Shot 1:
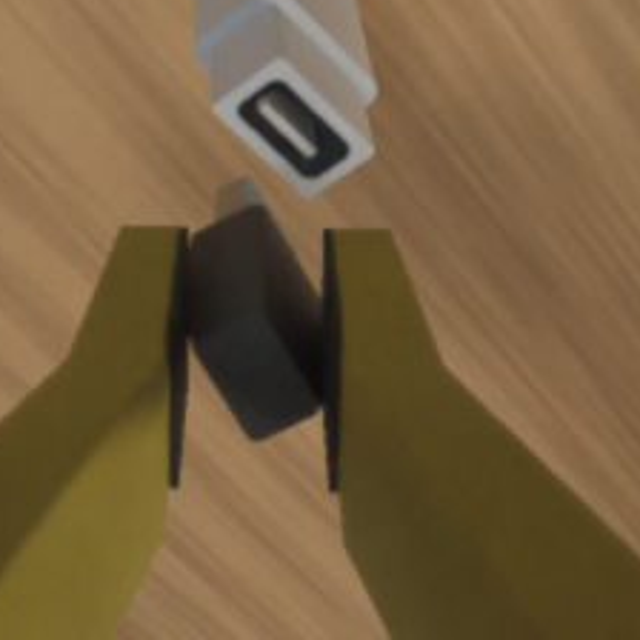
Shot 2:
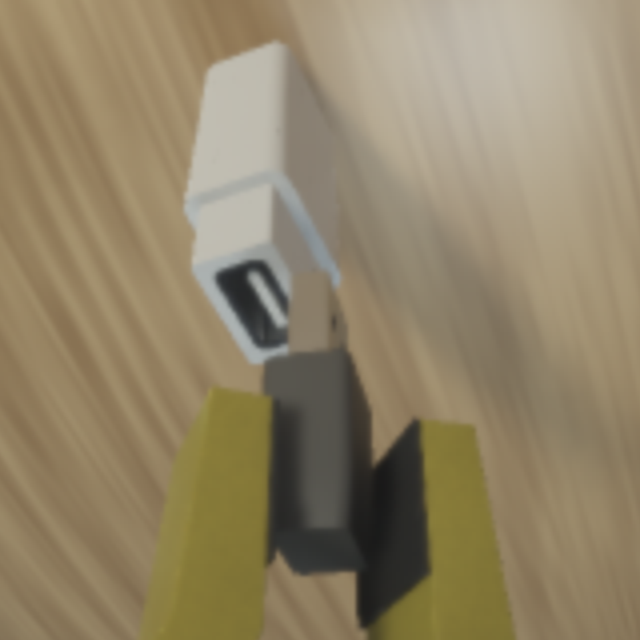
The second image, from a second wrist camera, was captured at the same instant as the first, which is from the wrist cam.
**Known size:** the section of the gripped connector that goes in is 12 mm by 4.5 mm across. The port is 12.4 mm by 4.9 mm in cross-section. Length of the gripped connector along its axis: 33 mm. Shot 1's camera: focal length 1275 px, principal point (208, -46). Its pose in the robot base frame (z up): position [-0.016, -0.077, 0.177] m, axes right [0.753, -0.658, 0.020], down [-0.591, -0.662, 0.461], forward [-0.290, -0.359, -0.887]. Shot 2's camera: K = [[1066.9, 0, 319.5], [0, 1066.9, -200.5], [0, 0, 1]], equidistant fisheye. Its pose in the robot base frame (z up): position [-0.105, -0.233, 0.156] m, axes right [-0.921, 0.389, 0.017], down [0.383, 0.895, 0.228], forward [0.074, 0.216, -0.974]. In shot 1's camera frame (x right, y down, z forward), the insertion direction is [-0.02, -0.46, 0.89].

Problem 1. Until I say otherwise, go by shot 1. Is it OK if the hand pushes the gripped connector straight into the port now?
No. Swing the gripped connector's back end 14 deg farther from the camera, pivoting on its tip. Twist it 11 deg counterclockwise, as seen from its back end. Move the gripped connector 5.6 mm right and 7.9 mm closer to the camera. Then push it straight in.
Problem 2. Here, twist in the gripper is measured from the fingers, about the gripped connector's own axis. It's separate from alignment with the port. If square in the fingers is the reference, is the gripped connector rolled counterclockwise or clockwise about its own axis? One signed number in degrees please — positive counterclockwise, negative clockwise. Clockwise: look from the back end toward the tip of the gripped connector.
+30
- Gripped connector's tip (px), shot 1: (256, 222)
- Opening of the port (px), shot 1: (294, 130)
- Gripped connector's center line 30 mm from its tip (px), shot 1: (256, 362)
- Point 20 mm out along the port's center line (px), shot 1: (309, 240)
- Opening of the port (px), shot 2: (261, 306)
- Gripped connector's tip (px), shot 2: (319, 299)
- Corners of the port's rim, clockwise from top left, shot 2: (222, 277), (258, 265), (299, 333), (263, 344)
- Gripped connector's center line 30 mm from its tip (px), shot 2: (319, 529)
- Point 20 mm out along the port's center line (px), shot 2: (256, 418)
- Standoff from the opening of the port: 6.6 mm
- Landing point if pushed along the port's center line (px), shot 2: (318, 266)
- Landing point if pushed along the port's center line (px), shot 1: (254, 187)
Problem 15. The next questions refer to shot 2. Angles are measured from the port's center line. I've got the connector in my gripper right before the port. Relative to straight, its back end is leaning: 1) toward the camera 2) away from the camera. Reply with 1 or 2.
2
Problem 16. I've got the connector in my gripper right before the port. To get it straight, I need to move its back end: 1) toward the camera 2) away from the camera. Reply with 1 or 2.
1
